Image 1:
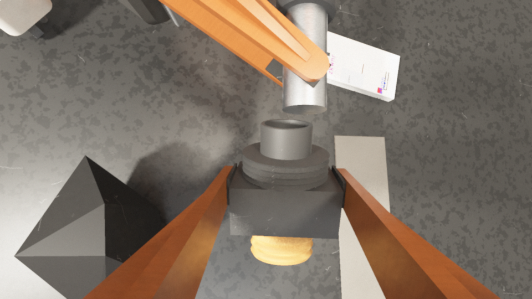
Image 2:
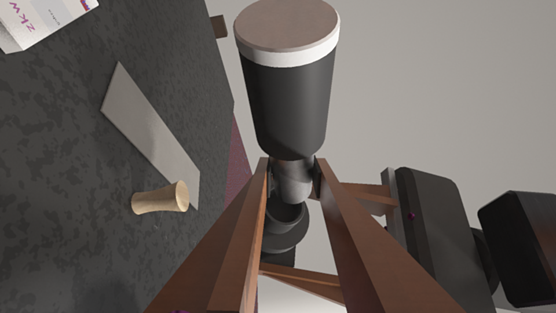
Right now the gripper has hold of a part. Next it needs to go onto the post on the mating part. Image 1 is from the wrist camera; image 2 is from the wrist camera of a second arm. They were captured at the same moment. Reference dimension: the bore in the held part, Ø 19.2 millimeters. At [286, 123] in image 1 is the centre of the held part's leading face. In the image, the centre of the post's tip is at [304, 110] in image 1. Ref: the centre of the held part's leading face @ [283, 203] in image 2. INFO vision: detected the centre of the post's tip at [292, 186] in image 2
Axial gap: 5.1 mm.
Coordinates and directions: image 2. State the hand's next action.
Tilt the part's tail end 21° to the right and 3° toward the viewer, pivoting on its leading end. Move the part 5.0 mm to the right and 6.2 mm away from the viewer. Then push it straight on.
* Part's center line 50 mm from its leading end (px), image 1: [282, 225]
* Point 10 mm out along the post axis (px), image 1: [303, 134]
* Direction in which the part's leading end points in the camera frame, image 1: [0.02, -0.96, -0.29]
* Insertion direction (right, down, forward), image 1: [0.02, -1.00, 0.08]
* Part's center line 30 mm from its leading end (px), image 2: [267, 223]
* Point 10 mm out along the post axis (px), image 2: [293, 196]
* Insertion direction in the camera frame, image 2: [-0.07, -0.58, -0.81]
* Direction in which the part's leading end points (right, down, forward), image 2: [0.30, -0.52, -0.80]
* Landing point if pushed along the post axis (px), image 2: [283, 199]
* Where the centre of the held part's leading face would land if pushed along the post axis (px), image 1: [286, 111]
